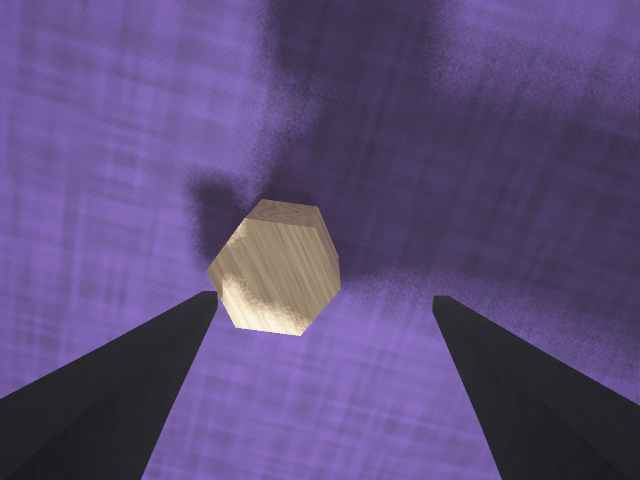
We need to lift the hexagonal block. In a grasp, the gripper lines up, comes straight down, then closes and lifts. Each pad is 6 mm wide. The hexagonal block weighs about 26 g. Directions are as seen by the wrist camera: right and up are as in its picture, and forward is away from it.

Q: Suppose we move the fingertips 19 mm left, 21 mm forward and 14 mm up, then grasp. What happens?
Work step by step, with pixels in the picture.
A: Open fingertips: [183, 251] and [365, 254]
Their height above the table: 16 mm
Way in: clear.
The fingers overlap it by 18 mm from their tips.
Width at the pads: 43 mm
Once gripped, the pads press on it about 10° from head-on.
Weight: about 26 g
Center of mass: [279, 262], 4 mm horizontally from the middle of where it's gripped
The pads can hold that.
Answer: It's held firmly, and lifts cleanly.
